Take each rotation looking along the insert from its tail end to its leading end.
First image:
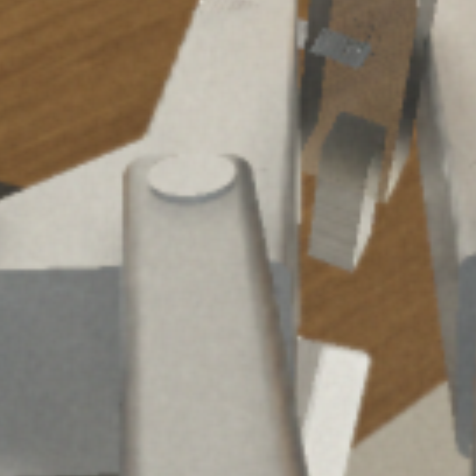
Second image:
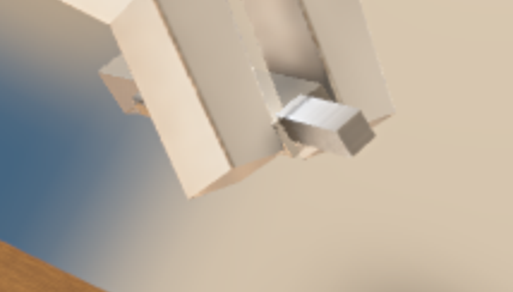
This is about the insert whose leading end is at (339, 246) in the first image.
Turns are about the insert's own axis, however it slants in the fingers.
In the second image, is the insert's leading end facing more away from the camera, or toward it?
toward

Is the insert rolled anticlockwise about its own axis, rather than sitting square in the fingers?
no
